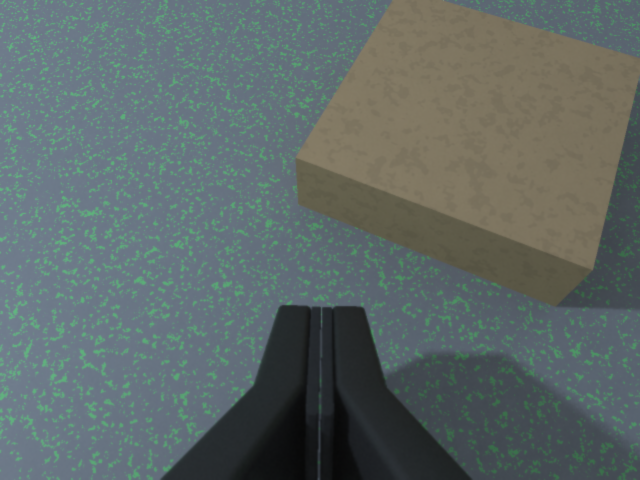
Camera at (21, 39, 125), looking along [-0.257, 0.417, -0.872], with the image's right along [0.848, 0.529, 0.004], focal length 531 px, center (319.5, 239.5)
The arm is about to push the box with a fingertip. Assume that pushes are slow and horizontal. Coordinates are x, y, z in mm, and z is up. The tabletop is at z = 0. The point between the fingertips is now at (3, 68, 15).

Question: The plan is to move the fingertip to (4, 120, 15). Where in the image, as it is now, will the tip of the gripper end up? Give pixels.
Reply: (432, 186)

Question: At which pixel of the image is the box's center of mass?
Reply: (470, 132)

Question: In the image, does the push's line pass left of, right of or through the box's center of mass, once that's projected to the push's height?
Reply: Through it

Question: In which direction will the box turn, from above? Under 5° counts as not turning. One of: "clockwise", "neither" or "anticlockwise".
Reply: neither
